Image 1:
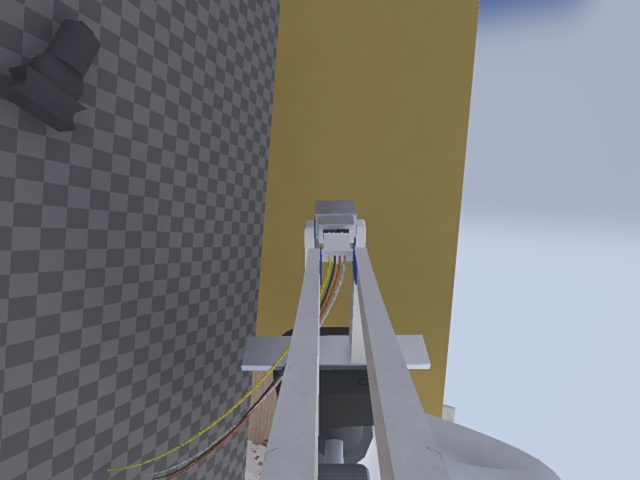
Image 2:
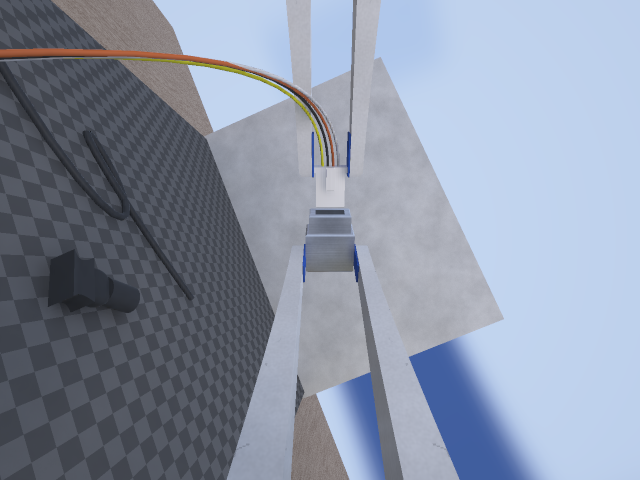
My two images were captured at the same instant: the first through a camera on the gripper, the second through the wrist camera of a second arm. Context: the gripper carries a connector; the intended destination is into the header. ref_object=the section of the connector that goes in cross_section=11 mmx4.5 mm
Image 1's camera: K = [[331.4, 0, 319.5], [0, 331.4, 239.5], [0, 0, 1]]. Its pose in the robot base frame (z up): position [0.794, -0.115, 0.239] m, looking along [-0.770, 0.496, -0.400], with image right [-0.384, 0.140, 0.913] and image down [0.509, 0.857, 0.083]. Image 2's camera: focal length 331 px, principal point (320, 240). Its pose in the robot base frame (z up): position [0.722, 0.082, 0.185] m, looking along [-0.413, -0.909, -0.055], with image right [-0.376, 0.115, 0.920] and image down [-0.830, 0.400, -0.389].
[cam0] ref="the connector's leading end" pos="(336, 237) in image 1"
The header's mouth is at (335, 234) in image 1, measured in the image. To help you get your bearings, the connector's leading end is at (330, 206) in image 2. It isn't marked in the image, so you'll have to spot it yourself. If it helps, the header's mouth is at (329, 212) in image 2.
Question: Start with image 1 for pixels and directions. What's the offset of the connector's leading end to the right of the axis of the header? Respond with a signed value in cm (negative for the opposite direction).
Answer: 0.00

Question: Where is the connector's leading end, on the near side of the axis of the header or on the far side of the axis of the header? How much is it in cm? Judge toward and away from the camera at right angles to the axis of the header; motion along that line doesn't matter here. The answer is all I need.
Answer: 0.00 cm

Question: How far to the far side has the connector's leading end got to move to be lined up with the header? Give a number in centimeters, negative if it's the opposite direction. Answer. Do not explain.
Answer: 0.00
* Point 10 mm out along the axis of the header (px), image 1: (336, 245)
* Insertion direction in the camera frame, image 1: [0.01, -0.50, 0.86]
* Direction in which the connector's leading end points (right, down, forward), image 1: [0.01, -0.50, 0.86]
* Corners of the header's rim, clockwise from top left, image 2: (315, 210), (344, 210), (344, 214), (315, 214)
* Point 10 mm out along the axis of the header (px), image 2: (330, 187)
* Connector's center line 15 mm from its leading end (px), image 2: (330, 168)
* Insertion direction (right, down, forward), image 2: [0.00, 0.92, 0.40]
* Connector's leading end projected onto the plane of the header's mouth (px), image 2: (329, 212)
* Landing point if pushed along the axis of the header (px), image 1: (335, 234)
